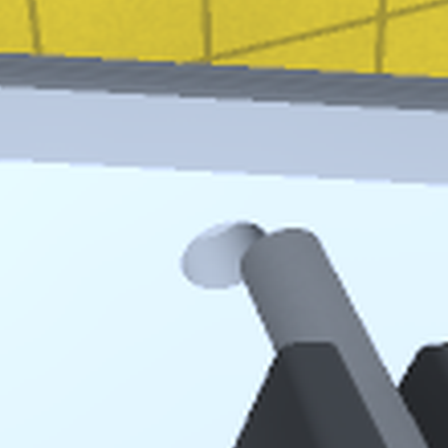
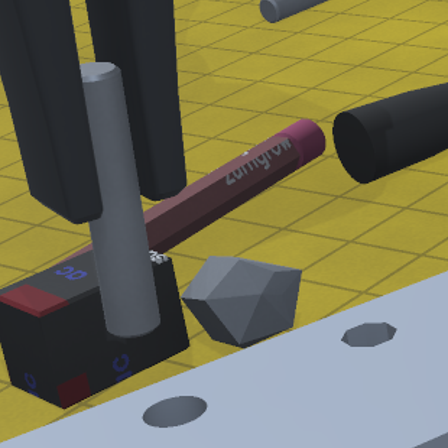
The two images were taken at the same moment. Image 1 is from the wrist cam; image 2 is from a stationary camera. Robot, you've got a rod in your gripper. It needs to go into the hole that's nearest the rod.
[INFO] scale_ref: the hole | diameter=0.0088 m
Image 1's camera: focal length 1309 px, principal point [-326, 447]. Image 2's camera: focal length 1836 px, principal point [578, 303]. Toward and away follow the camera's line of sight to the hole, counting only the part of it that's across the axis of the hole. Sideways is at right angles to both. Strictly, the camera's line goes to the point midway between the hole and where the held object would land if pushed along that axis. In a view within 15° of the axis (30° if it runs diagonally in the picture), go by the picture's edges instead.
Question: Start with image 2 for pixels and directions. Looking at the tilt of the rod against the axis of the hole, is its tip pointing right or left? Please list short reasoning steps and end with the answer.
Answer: Tip at [134, 328]
30 mm back along its center line: [99, 121]
If it were straight, that would be at [88, 123]
The difference has a component of 11.9 px right
At about 7.87 px/mm, that's 11.9 / 7.87 = 1.5 mm
Its tail end leans asin(1.5 / 30) = 3° that way, so its tip points left
=> Left
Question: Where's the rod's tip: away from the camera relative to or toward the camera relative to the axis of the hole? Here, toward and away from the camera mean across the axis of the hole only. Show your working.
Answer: Image 2: tip at [134, 328], hole at [175, 411]
Image 1: tip at [278, 254], hole at [226, 256]
Let g be the gap along the axis, d the offset away from image 2's camera, and s the offset to the right in image 2
s ≈ -2.9 mm
In image 2 it looks 12.4 mm out along the axis: 0.89 g + 0.45 d = 12.4
In image 1 it looks 4.2 mm across the axis (right is positive): 0.8 d + 0.6 s = 4.2
Solving: g = 10.2 mm, d = 7.4 mm
=> Away
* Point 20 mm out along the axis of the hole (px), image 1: [277, 388]
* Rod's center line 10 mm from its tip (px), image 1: [312, 326]
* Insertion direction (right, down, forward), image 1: [0.05, -0.72, 0.69]
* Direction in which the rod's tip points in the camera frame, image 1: [0.01, -0.74, 0.68]
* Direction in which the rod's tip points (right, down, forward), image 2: [0.05, 0.91, 0.42]
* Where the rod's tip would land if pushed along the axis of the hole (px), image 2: [148, 392]
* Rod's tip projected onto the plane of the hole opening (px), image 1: [250, 191]
